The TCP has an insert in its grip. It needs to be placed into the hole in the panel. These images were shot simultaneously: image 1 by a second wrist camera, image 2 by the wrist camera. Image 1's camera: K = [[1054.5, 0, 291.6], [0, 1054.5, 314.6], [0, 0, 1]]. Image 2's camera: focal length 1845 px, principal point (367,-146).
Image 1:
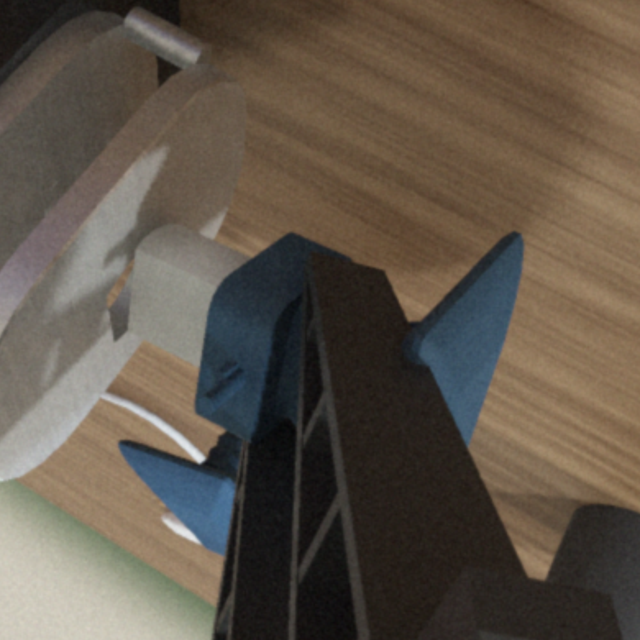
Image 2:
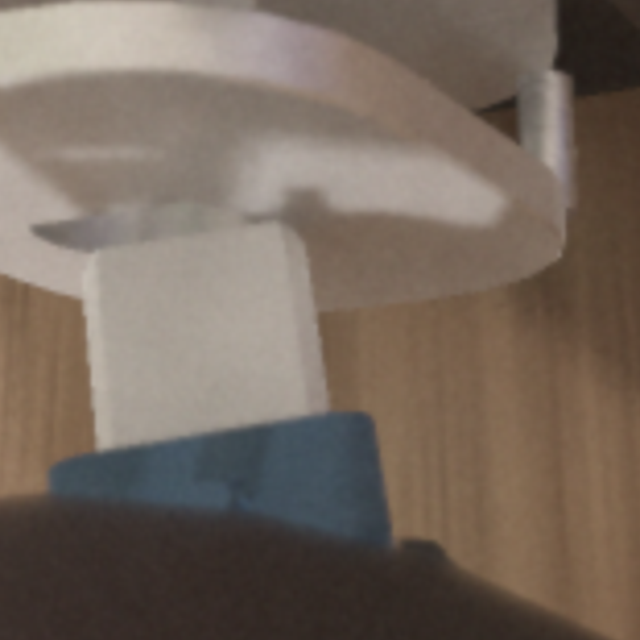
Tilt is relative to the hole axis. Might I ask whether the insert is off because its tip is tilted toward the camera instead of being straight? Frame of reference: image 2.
No
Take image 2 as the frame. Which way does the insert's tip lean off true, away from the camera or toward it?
Away
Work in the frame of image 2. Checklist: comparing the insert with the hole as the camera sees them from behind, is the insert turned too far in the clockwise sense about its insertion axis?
Yes
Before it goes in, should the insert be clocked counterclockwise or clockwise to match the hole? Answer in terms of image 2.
counterclockwise
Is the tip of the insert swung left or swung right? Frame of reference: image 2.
It's swung left.
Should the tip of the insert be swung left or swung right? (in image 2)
It should be swung right.
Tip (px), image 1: (151,277)
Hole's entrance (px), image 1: (130,295)
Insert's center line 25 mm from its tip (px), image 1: (290,344)
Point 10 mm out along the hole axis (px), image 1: (184,327)
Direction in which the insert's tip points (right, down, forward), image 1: [-0.85, -0.40, 0.34]
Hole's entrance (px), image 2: (142,229)
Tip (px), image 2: (193,256)
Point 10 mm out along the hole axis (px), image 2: (136,355)
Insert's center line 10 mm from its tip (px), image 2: (208,377)
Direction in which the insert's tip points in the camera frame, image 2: [-0.16, -0.84, 0.52]
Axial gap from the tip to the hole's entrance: 1.8 mm
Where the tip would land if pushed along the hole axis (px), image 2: (194,234)
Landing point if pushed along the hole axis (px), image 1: (141,271)
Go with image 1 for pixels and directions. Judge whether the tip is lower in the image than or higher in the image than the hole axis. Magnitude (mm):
4.1 mm higher
